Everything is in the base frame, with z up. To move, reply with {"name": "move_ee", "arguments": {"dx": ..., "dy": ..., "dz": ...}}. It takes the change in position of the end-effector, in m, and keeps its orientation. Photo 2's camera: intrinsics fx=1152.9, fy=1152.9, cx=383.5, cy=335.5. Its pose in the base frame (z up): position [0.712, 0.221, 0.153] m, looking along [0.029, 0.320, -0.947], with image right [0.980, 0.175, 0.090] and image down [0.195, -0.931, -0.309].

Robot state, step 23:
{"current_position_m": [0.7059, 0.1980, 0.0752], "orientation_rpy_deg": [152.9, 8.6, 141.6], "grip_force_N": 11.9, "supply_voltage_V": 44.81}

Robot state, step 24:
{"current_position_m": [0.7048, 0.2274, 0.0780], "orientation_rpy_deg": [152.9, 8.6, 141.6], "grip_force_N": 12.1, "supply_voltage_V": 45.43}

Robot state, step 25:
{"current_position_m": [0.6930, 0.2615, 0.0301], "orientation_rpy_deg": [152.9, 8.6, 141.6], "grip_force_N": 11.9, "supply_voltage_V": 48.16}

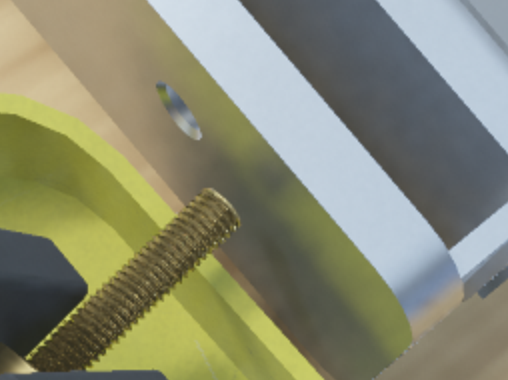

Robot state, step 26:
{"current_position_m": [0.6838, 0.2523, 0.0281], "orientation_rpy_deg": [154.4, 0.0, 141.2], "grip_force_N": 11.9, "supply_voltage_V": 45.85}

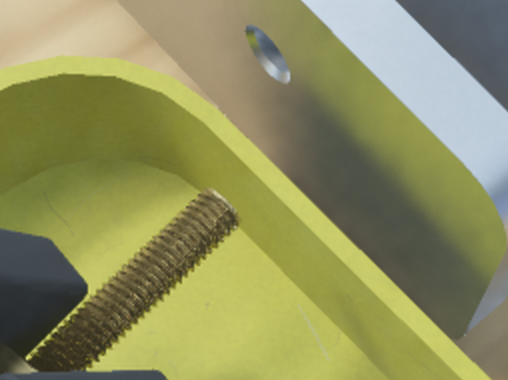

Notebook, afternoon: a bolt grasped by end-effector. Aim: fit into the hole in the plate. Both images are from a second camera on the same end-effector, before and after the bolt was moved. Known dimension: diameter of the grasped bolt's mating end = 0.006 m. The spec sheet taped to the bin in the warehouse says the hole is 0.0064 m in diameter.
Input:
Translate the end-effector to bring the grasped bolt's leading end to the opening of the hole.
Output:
{"name": "move_ee", "arguments": {"dx": 0.0009, "dy": 0.0199, "dz": 0.0006}}
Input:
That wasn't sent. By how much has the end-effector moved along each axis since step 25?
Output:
[-0.0092, -0.0092, -0.0020]
